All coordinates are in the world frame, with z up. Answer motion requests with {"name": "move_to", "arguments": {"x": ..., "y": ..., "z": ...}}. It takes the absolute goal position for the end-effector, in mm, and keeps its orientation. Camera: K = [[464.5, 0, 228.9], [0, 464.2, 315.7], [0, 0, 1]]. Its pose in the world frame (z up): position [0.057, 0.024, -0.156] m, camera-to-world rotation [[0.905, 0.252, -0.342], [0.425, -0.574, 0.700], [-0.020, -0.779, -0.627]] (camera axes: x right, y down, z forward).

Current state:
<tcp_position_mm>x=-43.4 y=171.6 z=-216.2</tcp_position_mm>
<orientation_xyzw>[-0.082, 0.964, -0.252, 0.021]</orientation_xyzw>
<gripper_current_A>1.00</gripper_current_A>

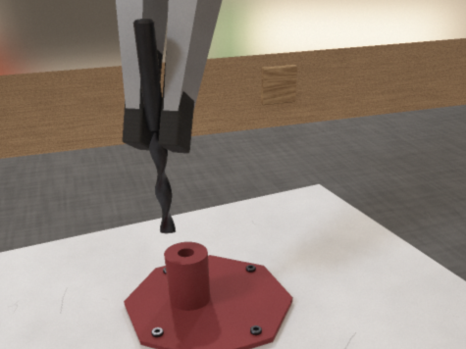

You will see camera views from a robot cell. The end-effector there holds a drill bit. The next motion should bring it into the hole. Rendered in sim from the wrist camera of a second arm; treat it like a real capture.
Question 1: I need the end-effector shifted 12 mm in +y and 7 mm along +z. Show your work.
Now at x=-43.4 y=171.6 z=-216.2
Move by x=0.0 y=12.0 z=7.0
x: -43.4 + 0.0 = -43.4
y: 171.6 + 12.0 = 183.6
z: -216.2 + 7.0 = -209.2
=> {"name": "move_to", "arguments": {"x": -43.4, "y": 183.6, "z": -209.2}}
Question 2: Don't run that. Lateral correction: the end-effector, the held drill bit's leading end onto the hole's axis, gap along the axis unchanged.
{"name": "move_to", "arguments": {"x": -36.5, "y": 173.5, "z": -216.2}}
